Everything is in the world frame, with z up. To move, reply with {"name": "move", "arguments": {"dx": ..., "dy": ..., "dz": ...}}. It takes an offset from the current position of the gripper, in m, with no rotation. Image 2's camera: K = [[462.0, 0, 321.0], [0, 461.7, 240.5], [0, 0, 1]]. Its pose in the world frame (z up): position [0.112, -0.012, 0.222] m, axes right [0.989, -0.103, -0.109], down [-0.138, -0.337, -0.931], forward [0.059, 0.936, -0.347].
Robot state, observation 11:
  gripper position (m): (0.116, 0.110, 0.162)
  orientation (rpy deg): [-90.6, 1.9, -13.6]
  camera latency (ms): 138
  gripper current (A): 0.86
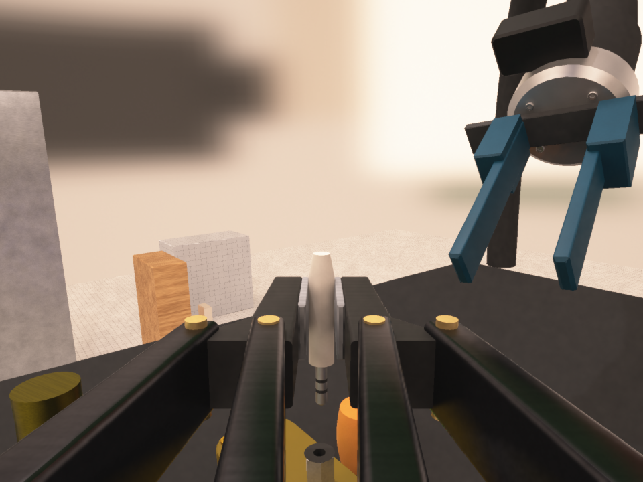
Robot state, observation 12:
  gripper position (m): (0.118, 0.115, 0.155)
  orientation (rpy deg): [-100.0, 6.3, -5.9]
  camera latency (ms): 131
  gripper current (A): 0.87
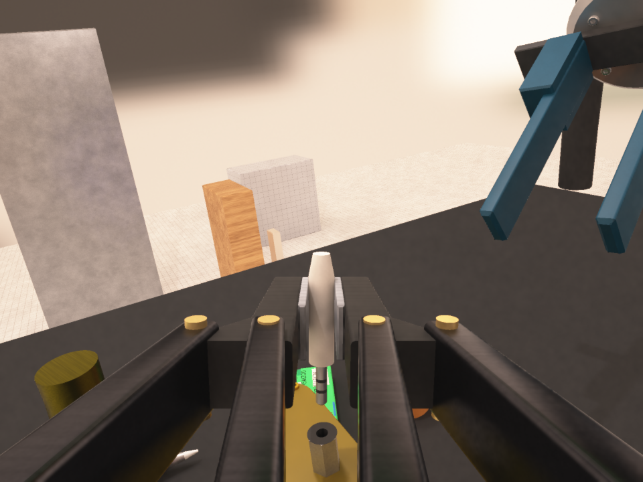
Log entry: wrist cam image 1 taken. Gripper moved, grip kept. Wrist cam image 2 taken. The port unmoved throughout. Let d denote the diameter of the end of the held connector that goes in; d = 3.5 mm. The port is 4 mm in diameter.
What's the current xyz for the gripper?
(0.118, 0.115, 0.155)
